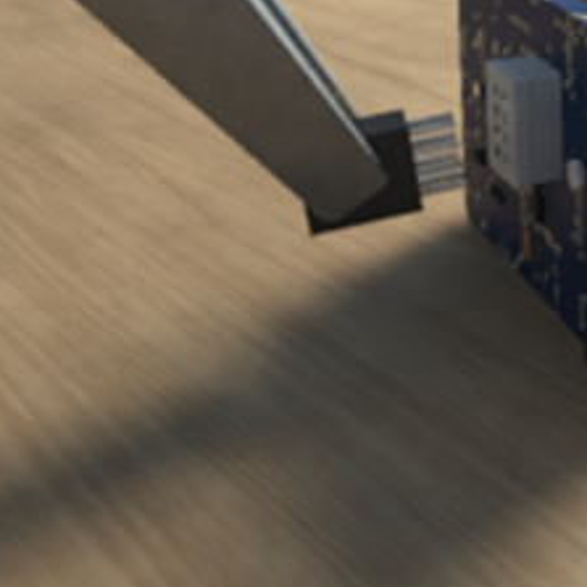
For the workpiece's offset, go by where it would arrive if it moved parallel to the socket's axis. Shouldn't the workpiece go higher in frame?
Yes
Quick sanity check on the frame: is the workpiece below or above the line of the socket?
Below
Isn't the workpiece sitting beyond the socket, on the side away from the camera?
Yes
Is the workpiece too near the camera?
No
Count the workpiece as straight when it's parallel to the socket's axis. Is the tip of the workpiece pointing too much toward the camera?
Yes
